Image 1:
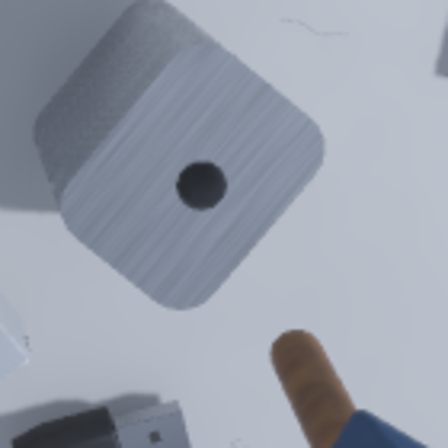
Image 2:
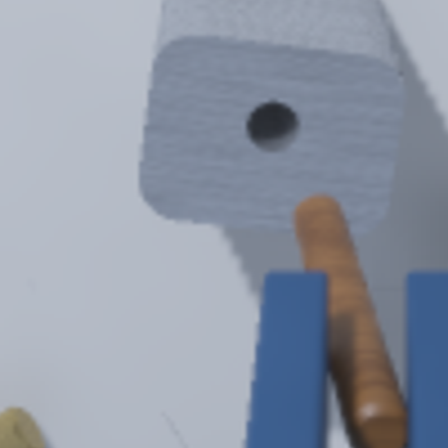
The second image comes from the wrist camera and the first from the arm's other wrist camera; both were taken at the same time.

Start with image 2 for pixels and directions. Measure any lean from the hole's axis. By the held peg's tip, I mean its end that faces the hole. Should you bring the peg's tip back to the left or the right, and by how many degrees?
The right, 3.9°

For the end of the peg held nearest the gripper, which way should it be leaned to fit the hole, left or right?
left

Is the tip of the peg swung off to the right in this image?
No.

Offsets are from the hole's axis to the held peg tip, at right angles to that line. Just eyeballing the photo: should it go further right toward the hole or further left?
It should go further left.

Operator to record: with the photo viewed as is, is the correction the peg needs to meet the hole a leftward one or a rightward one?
Leftward

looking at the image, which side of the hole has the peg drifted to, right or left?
right

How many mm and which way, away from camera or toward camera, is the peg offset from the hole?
3.8 mm toward the camera.

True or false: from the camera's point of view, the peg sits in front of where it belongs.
True

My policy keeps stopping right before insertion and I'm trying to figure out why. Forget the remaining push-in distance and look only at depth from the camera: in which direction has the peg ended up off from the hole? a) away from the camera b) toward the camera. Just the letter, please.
b
